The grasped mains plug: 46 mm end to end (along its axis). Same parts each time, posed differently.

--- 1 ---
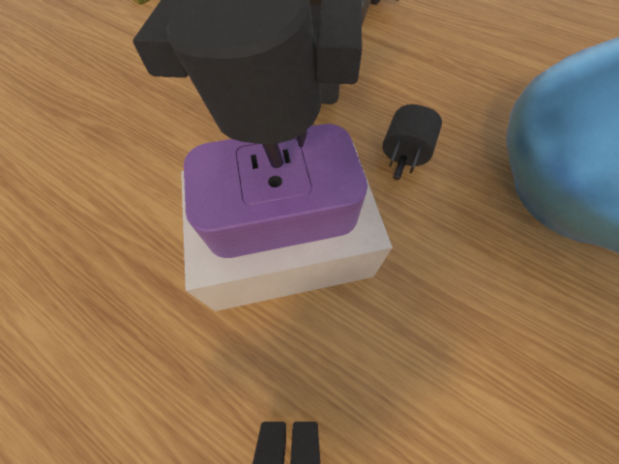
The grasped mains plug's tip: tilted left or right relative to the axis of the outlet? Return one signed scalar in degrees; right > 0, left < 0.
8
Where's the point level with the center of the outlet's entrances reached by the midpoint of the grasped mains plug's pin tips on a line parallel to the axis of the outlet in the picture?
(284, 168)
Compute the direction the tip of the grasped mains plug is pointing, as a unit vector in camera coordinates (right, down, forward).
[0.14, 0.41, 0.90]

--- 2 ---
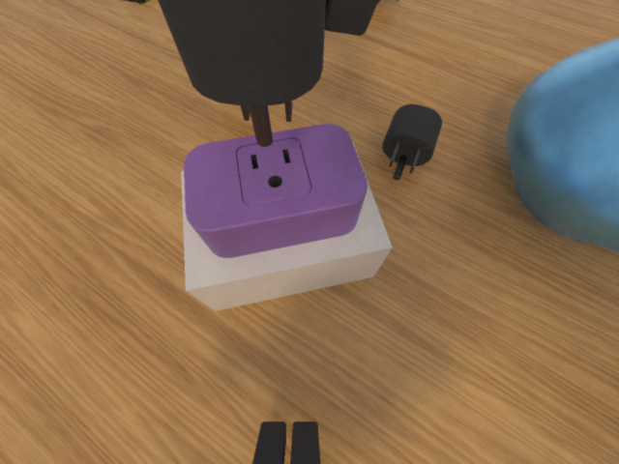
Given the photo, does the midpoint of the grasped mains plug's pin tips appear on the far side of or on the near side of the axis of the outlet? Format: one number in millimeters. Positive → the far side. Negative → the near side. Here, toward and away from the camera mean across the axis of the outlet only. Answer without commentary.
-4.7
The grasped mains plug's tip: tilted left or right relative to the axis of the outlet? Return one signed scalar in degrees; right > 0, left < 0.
0
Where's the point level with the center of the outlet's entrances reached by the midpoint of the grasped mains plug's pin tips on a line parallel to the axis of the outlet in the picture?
(275, 178)
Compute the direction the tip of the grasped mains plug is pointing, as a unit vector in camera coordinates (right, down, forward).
[0.00, 0.44, 0.90]
